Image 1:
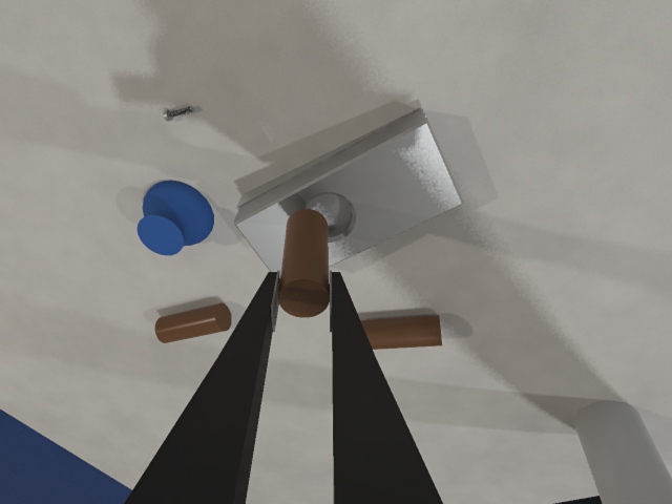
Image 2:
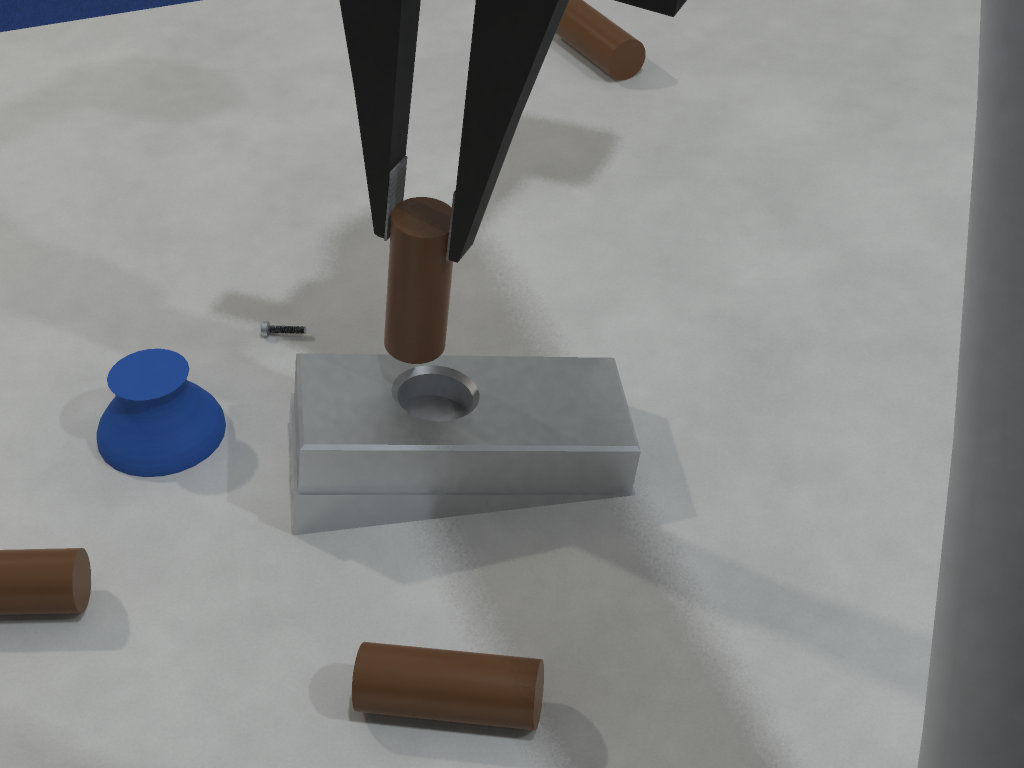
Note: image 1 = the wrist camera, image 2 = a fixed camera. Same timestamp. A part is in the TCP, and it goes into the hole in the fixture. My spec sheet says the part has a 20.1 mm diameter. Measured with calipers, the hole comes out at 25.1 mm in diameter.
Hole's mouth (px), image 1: (328, 218)
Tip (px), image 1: (307, 226)
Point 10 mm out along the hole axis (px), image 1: (328, 226)
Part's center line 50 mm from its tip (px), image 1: (304, 295)
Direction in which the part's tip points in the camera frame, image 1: [-0.02, -0.59, 0.80]
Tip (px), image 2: (414, 342)
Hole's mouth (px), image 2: (435, 392)
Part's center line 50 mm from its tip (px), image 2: (423, 222)
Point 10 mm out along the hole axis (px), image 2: (438, 369)
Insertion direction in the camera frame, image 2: [-0.12, 0.77, 0.62]
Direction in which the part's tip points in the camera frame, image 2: [-0.10, 0.72, 0.69]
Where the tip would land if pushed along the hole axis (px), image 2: (411, 378)
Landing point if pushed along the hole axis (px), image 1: (308, 213)
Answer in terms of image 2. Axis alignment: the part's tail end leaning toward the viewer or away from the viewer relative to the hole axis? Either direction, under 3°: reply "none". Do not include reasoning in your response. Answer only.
Toward
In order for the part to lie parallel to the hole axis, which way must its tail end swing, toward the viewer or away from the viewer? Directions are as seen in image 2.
Away
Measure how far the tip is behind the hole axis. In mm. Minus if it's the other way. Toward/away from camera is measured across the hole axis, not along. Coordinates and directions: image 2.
6.1
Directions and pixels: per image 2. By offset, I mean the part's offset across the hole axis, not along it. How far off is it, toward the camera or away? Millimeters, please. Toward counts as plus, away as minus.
-6.1 mm
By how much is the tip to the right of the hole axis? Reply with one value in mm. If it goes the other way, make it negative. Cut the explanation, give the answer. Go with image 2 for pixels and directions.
-8.6
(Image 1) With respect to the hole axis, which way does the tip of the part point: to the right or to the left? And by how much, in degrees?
Left, 1°
